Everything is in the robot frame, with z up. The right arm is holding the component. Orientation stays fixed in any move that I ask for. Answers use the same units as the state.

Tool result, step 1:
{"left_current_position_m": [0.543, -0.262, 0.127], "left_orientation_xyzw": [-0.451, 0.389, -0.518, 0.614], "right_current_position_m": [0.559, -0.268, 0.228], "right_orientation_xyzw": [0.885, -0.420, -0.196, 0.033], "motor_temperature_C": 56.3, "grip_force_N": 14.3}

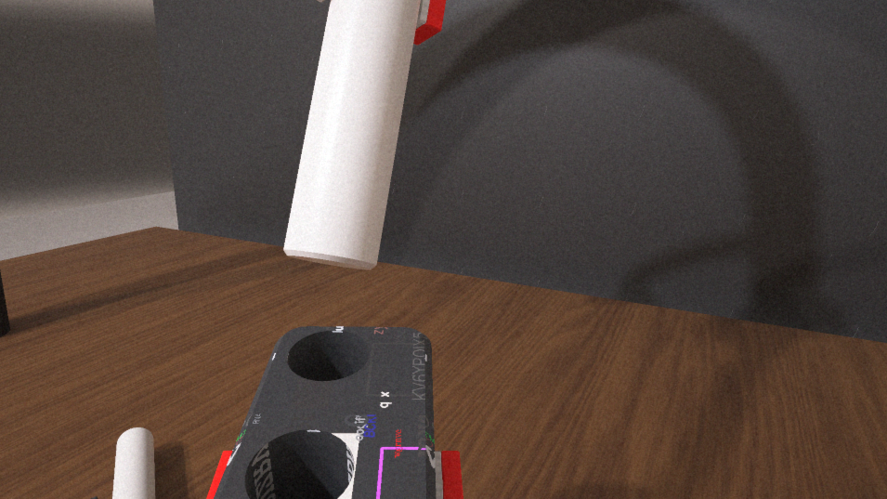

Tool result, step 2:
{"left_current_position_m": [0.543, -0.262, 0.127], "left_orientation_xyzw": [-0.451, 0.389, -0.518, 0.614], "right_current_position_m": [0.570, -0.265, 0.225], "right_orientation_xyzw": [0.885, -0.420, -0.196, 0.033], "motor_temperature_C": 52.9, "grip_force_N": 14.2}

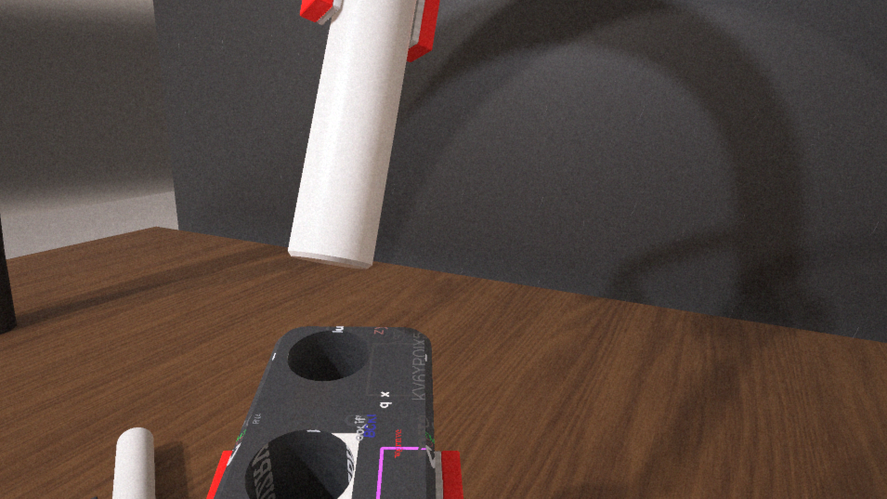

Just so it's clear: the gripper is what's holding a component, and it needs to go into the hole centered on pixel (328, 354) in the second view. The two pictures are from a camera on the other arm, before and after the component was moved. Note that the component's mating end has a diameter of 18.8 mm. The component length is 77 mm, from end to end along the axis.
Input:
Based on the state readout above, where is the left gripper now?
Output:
[0.543, -0.262, 0.127]
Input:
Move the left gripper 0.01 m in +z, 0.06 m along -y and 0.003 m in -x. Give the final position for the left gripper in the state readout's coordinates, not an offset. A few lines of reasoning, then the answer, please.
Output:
Now at [0.543, -0.262, 0.127]
Move by [-0.003, -0.060, 0.010]
x: 0.543 - 0.003 = 0.540
y: -0.262 - 0.060 = -0.322
z: 0.127 + 0.010 = 0.137
Answer: [0.540, -0.322, 0.137]
